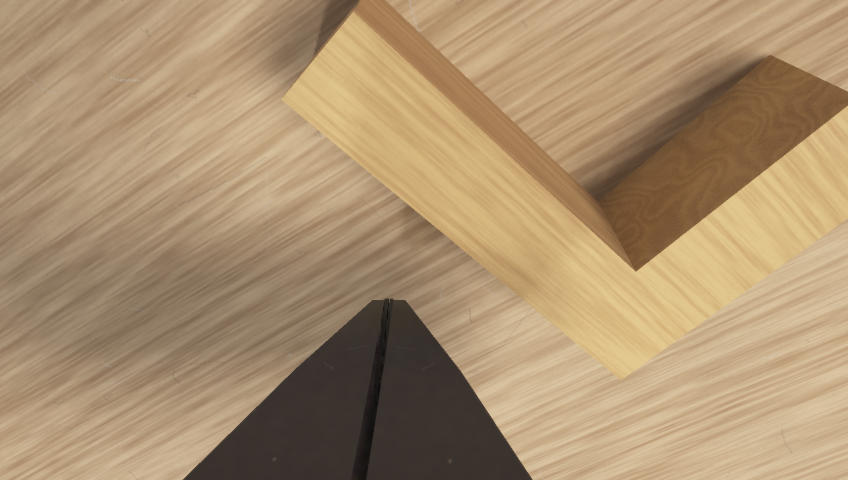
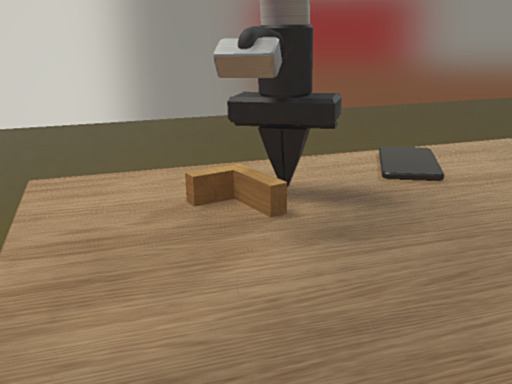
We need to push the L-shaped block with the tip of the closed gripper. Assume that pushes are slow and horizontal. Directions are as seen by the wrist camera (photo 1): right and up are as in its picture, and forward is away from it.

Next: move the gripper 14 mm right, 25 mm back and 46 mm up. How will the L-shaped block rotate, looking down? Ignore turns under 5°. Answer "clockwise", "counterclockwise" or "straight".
clockwise
